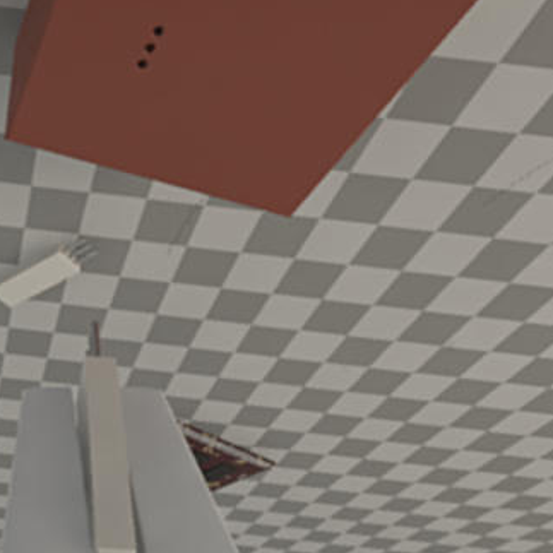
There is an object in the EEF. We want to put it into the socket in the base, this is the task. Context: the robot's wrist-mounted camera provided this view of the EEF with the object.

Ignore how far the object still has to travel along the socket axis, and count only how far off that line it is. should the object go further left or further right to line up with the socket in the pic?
further right
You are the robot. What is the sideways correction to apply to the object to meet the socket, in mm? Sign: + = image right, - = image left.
+9.2 mm
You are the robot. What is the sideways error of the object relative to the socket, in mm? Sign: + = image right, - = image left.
-9.2 mm
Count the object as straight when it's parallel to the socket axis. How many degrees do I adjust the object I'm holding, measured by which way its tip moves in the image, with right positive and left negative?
3°
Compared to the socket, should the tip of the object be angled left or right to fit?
Right.
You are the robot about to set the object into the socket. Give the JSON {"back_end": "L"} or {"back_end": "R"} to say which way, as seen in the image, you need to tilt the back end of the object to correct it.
{"back_end": "L"}
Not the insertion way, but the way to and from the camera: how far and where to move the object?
13.1 mm closer to the camera
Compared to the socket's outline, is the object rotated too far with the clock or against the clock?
against
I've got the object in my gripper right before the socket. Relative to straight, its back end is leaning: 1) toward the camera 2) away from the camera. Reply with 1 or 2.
1
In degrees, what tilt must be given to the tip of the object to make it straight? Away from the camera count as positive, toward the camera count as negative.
-6°
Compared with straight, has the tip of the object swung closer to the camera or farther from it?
farther
